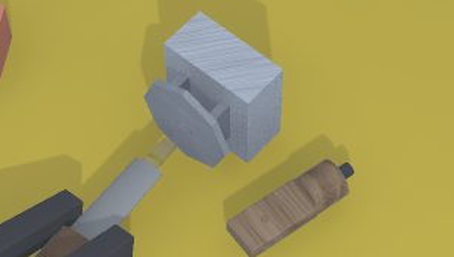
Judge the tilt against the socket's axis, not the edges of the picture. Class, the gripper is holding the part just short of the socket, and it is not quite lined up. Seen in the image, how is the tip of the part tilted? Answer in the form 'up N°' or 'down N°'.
up 4°
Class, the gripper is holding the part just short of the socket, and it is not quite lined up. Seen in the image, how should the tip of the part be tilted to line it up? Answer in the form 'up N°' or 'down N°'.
down 4°
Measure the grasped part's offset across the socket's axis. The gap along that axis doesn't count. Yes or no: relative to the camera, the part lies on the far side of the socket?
Yes
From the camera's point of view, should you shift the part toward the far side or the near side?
The near side
